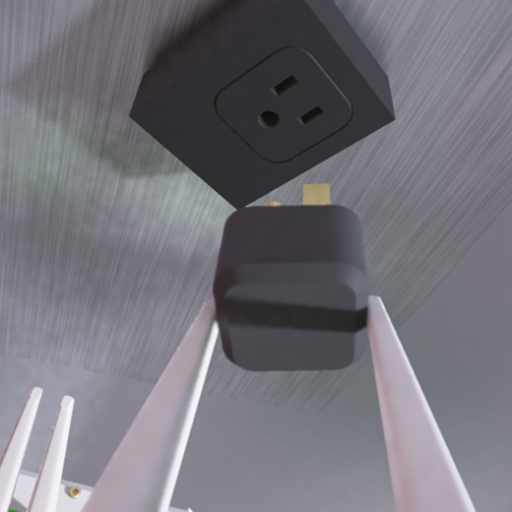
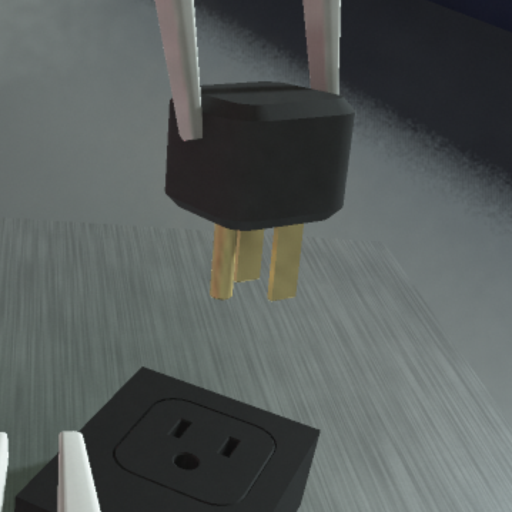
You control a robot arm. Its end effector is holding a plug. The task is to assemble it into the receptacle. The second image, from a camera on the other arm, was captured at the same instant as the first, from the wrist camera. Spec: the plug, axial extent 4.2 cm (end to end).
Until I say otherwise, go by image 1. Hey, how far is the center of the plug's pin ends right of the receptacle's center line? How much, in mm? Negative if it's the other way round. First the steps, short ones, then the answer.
Tip at (296, 207), receptacle at (283, 109)
Gap along the axis ≈ 41.4 mm
Pushed straight in, it lands at (298, 111)
Its miss has a component of 14.4 px right
Scale that way ≈ 3.36 px/mm
Offset = 14.4 / 3.36 = 4.3 mm
So: 4.3
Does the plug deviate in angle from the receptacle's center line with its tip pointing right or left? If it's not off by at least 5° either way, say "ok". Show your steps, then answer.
Tip at (296, 207)
30 mm back along its center line: (293, 288)
If it were straight, that would be at (294, 303)
The difference has a component of 1.7 px left
At about 4.68 px/mm, that's 1.7 / 4.68 = 0.4 mm
Its back end leans asin(0.4 / 30) = 1° that way, so its tip points right
So: ok
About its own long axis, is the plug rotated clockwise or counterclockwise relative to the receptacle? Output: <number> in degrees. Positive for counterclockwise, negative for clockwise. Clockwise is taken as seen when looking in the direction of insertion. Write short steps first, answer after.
Across its tip, its midline runs from (263, 208) to (329, 206)
Matched to the receptacle, that would run from (271, 223) to (322, 191)
So it's rolled about 35° clockwise
So: -35
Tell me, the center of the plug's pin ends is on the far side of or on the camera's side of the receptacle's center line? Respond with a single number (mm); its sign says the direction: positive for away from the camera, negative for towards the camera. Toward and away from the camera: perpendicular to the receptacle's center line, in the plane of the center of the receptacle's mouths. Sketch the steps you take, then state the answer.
Image 1: tip at (296, 207), receptacle at (283, 109)
Image 2: tip at (243, 292), receptacle at (196, 448)
Let g be the gap along the axis, d the offset away from image 1's camera, and s the offset to the right in image 1
s ≈ 4.3 mm
In image 1 it looks 23.7 mm out along the axis: 0.56 g + 0.83 d - 0.02 s = 23.7
In image 2 it looks 34.5 mm out along the axis: 0.81 g - 0.49 d + 0.33 s = 34.5
Solving: g = 41.3 mm, d = 0.8 mm
So: 0.8
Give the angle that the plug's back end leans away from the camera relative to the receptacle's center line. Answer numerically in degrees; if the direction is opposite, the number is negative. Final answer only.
-9
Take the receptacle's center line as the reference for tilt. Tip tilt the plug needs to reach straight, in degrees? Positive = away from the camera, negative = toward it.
-9°
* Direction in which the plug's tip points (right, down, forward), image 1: [-0.01, -0.62, 0.79]
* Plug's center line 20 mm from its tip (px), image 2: (251, 201)
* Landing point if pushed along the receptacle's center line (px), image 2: (213, 446)
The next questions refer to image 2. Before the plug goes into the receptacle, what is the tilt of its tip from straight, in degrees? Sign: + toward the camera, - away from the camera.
+7°
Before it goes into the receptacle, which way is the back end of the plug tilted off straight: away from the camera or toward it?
The back end is tilted 7° away from the camera.
